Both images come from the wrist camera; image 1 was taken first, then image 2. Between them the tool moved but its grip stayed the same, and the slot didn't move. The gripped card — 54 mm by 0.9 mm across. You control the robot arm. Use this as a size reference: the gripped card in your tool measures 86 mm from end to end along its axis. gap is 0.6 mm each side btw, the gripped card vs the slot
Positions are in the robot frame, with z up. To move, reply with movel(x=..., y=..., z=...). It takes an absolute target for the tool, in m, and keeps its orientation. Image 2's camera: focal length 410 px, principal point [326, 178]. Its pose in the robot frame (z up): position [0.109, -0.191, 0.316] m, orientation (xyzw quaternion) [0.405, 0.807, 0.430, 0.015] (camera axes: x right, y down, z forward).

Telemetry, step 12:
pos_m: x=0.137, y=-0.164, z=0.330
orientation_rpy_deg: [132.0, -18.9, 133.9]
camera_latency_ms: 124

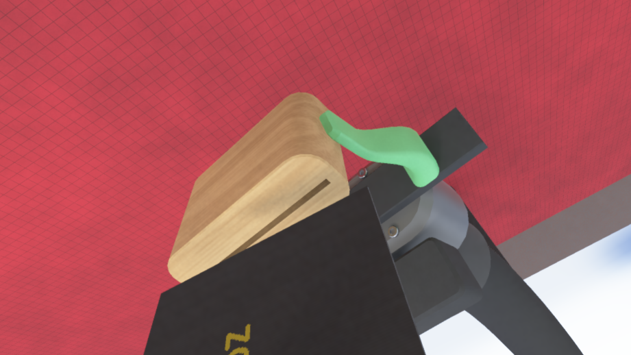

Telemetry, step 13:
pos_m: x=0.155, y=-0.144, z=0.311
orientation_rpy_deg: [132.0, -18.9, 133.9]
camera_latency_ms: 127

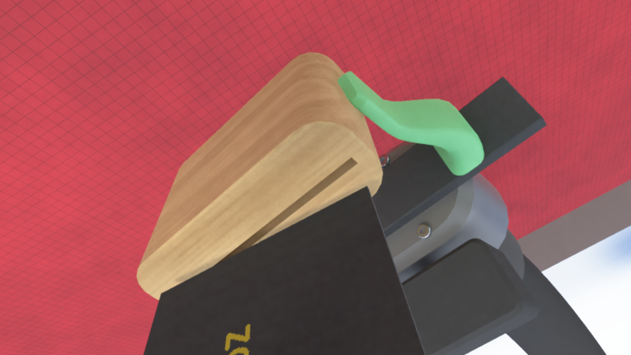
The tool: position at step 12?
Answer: x=0.137, y=-0.164, z=0.330
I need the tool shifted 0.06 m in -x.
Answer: movel(x=0.095, y=-0.144, z=0.311)
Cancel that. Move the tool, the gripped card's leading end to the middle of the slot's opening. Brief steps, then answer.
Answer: Now at x=0.155, y=-0.144, z=0.311
Move by x=0.000, y=0.001, z=-0.003
x: 0.155 + 0.000 = 0.155
y: -0.144 + 0.001 = -0.143
z: 0.311 - 0.003 = 0.308
Final answer: movel(x=0.155, y=-0.143, z=0.308)
